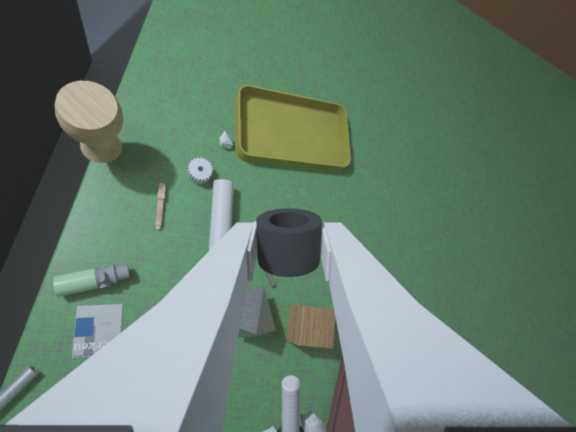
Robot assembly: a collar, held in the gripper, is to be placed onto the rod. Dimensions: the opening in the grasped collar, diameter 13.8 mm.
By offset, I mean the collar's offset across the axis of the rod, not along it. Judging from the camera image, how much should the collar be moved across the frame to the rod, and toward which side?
1 mm toward the right
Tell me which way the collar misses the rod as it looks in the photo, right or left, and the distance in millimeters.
Left, 1 millimeter
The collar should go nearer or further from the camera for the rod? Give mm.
Further, 2 mm.
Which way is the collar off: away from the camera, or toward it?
toward
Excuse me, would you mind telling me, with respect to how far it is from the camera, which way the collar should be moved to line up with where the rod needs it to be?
Farther from the camera
